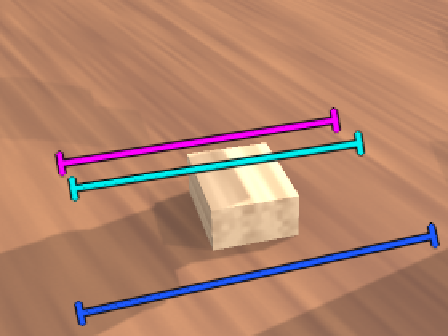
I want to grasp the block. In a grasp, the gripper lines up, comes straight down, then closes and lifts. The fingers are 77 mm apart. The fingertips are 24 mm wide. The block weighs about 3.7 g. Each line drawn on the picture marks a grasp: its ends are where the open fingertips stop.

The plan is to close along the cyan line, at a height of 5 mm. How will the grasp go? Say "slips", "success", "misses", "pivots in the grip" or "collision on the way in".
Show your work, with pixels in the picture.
Open fingertips: (73, 188) and (359, 143)
Way in: clear.
The fingers overlap it by 6 mm from their tips.
Width at the pads: 20 mm
Once gripped, the pads press on it head-on.
Weight: about 3.7 g
Center of mass: (241, 193), 10 mm horizontally from the middle of where it's gripped
The pads can hold that.
Answer: success
